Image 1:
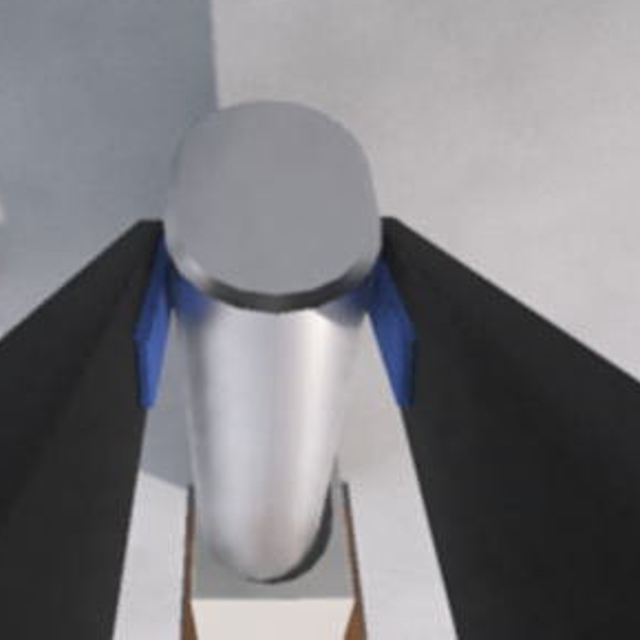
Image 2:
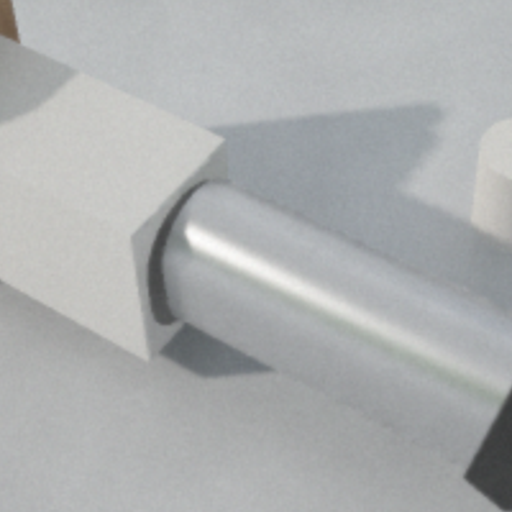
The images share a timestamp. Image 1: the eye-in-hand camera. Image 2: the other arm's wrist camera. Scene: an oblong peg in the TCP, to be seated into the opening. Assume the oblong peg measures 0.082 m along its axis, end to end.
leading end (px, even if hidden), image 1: (257, 487)
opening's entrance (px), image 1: (268, 487)
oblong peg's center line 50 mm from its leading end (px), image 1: (264, 344)
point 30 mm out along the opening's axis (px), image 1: (271, 405)
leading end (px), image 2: (197, 246)
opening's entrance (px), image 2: (188, 253)
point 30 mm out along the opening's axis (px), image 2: (330, 326)
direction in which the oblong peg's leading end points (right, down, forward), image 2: [-0.82, -0.38, 0.43]
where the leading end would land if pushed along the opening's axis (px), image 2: (194, 245)
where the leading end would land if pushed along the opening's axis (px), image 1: (257, 489)

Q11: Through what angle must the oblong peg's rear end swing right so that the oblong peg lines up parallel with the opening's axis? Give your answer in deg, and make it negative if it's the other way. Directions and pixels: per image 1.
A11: -0.9

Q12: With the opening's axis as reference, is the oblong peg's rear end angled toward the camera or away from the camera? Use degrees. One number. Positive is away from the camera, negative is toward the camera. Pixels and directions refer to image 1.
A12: -2.1

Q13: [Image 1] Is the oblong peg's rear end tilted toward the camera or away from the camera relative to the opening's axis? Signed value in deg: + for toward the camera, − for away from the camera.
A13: 2.1

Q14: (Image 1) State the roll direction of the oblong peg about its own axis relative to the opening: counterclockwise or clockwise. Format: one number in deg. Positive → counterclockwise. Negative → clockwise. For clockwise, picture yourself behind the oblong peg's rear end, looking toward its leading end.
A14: -0.3

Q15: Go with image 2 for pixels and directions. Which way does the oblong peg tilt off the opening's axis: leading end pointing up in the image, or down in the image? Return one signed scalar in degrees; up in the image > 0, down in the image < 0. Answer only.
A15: -0.5
